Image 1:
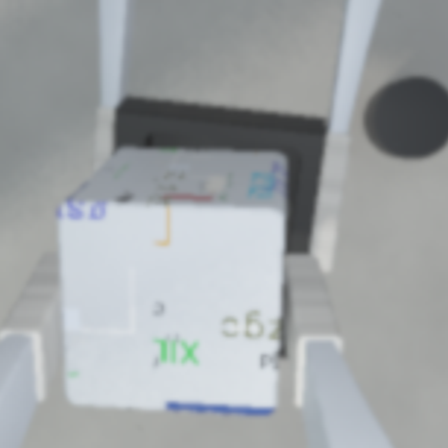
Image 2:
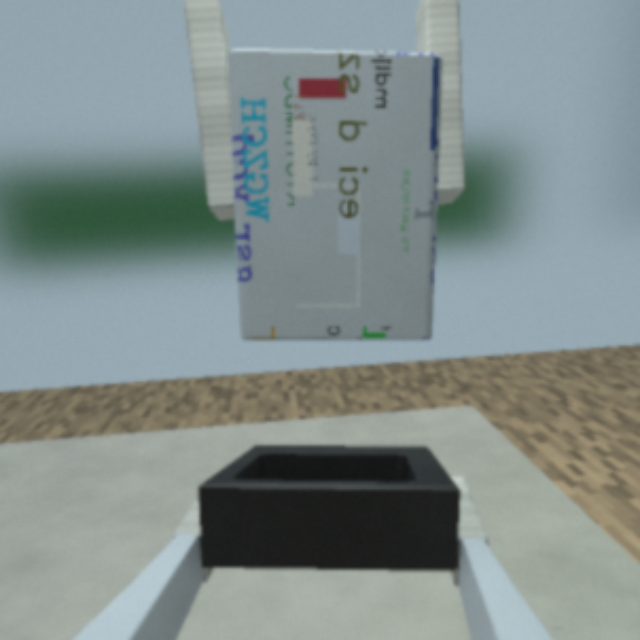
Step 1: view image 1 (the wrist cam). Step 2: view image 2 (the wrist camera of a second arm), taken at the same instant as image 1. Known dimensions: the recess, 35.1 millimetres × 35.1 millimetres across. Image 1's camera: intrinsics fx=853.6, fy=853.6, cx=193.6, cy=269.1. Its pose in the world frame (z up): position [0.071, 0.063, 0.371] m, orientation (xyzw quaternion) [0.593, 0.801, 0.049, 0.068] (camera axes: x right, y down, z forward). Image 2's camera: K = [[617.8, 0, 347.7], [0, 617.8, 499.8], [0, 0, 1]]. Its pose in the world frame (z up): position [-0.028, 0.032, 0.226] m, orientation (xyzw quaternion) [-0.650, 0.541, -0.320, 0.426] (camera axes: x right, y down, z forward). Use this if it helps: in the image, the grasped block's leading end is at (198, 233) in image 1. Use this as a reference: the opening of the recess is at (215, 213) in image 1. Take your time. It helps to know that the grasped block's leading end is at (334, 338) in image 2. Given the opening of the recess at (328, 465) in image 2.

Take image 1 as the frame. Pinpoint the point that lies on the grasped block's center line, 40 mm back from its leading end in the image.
(171, 306)
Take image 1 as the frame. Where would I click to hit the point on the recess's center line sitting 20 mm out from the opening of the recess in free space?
(206, 244)
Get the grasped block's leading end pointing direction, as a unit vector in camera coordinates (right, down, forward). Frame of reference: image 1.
[0.11, -0.32, 0.94]
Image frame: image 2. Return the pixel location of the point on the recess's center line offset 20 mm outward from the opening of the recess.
(328, 370)
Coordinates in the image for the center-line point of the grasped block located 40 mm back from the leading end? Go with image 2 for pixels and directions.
(333, 108)
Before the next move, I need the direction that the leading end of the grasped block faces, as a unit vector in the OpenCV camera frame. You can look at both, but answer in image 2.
[0.00, 0.96, 0.27]
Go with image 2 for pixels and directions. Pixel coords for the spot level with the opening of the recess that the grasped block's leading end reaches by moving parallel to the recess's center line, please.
(334, 469)
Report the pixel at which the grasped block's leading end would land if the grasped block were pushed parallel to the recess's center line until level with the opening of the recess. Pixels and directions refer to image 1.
(211, 194)
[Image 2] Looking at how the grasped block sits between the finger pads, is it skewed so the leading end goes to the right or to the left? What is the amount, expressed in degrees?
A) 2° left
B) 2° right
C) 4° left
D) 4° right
C
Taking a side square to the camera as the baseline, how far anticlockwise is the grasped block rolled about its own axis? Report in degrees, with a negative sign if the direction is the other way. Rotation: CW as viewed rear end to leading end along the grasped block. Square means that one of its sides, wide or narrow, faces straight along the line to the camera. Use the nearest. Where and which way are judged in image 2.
+2
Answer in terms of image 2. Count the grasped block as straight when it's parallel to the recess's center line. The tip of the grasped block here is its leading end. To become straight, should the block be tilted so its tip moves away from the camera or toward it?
It should be tilted so its tip moves toward the camera.
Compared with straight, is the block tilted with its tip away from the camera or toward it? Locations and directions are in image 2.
It's tilted with its tip away from the camera.
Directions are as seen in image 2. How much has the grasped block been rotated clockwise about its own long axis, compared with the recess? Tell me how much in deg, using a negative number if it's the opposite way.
-5
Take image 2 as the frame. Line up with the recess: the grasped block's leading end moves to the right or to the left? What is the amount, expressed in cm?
left, 0.11 cm
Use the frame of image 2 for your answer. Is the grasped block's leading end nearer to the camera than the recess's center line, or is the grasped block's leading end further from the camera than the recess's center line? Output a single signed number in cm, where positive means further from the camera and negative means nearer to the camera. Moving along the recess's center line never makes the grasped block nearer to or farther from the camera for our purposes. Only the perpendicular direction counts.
-0.45
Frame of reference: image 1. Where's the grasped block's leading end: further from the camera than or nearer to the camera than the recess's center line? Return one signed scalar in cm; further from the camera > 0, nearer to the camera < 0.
-0.41
